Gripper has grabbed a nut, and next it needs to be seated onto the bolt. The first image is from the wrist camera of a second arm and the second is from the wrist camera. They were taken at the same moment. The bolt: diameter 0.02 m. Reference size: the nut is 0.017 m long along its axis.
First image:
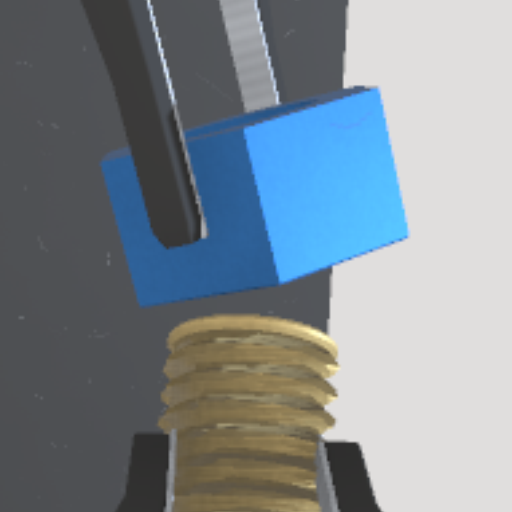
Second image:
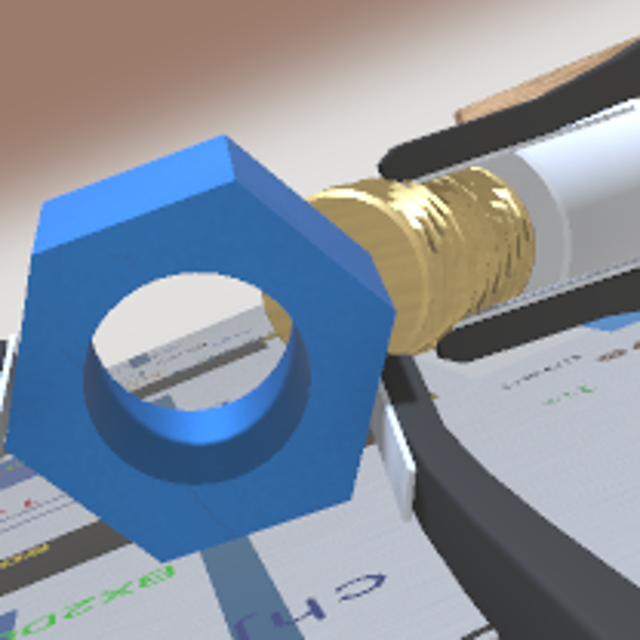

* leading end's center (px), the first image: (268, 262)
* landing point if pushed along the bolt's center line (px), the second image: (255, 295)
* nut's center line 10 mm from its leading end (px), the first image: (249, 181)
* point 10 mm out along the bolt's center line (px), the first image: (260, 256)
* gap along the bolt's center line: 13.2 mm
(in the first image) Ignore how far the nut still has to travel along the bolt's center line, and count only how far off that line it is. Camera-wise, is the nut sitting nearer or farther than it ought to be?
farther
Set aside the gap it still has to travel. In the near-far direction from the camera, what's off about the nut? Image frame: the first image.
It's too far from the camera.
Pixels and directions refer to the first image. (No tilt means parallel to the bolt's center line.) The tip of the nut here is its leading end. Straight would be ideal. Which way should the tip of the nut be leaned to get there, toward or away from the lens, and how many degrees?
Toward the lens, 30°
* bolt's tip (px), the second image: (339, 284)
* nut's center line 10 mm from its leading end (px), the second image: (193, 353)
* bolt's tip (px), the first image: (253, 340)
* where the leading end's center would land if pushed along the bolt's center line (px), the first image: (260, 366)
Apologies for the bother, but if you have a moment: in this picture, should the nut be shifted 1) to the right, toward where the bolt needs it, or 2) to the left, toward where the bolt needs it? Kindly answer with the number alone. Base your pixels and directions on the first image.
2
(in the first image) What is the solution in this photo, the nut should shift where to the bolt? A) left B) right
A
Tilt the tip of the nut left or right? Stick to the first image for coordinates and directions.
Left
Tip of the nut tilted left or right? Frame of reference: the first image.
Right
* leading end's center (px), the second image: (190, 316)
